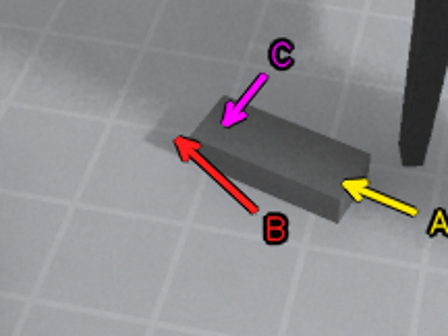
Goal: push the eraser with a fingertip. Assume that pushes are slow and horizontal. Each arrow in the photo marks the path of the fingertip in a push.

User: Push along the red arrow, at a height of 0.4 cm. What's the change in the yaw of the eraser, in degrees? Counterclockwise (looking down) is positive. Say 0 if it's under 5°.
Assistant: -10
